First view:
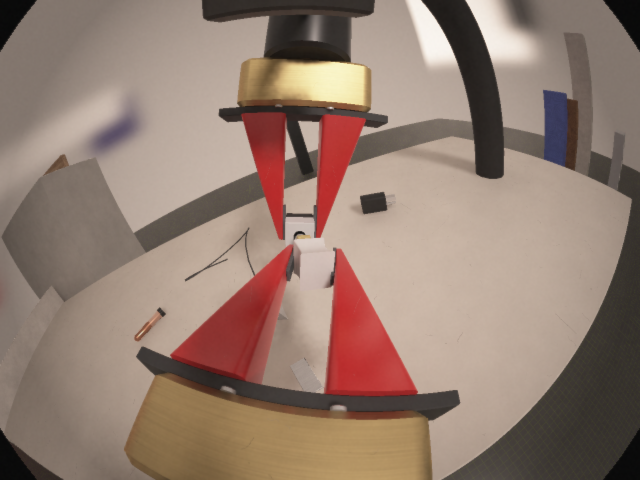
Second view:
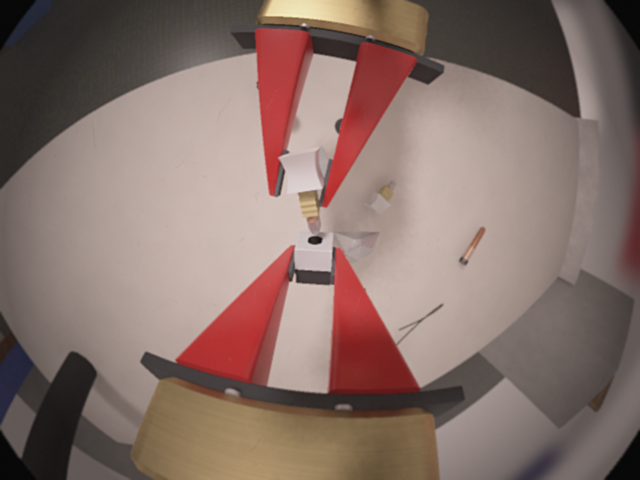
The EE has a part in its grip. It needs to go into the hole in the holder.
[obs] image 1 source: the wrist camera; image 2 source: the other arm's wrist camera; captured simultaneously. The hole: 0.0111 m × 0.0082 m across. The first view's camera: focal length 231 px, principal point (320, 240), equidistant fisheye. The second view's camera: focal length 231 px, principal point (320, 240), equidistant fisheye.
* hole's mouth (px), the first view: (299, 238)
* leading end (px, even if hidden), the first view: (299, 238)
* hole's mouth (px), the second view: (315, 240)
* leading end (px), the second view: (315, 231)
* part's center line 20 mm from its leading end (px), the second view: (309, 197)
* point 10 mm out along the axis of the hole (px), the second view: (315, 224)
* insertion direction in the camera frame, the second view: [-0.02, 0.89, 0.46]
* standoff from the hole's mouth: 7 mm
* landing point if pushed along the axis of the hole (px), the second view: (315, 242)
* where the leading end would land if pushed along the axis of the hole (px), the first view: (298, 235)

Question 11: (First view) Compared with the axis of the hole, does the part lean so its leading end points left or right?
left

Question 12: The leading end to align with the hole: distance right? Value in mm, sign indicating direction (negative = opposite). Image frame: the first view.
0

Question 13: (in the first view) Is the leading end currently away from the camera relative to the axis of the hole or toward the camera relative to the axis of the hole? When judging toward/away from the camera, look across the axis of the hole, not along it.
toward

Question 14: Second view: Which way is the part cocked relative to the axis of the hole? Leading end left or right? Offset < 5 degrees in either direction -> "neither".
right

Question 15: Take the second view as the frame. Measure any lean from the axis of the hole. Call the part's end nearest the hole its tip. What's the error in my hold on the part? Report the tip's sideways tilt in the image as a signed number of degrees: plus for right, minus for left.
11°
